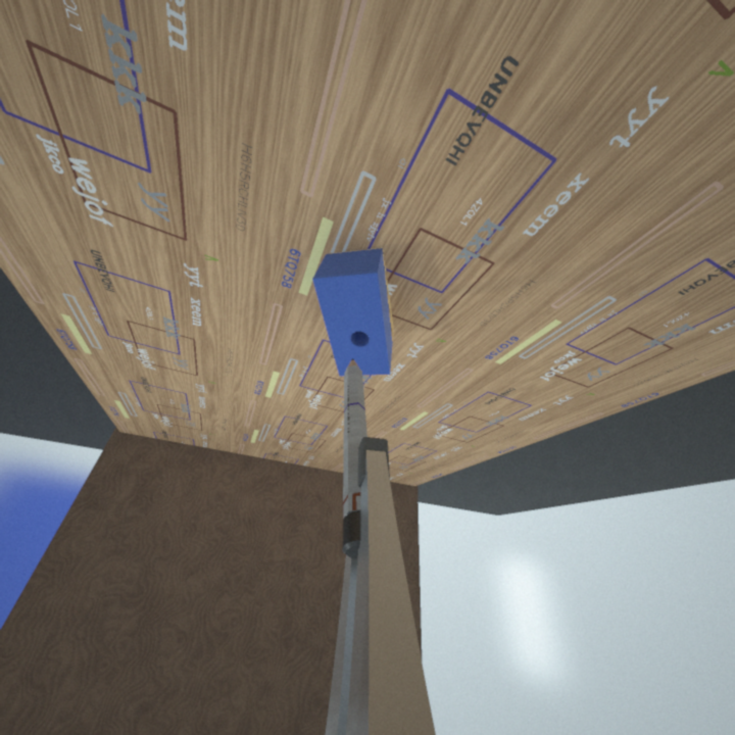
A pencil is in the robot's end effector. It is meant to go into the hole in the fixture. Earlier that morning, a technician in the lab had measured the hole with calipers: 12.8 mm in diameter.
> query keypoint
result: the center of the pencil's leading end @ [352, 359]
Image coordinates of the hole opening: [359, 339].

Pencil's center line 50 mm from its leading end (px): [354, 416]
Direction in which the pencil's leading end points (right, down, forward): [-0.06, -0.56, 0.83]
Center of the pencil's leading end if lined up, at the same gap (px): [354, 364]
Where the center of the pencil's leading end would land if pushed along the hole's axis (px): [358, 334]
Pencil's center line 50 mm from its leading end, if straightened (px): [338, 425]

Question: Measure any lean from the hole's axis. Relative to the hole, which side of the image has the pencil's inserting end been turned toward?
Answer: Left

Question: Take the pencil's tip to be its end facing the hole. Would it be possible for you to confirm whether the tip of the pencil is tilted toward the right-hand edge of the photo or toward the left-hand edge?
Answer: It is tilted toward the left-hand edge.

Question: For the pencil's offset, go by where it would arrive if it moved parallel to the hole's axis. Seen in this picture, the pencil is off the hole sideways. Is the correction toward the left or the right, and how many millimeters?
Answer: Toward the right, 1.7 mm

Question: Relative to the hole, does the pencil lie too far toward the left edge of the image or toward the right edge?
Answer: It lies too far toward the left edge.

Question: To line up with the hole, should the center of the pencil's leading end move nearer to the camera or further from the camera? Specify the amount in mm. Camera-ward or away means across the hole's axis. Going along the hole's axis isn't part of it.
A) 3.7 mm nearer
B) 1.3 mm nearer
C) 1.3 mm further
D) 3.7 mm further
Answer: D

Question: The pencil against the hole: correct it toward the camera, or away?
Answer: away

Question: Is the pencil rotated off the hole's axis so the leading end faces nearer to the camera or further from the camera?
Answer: Further
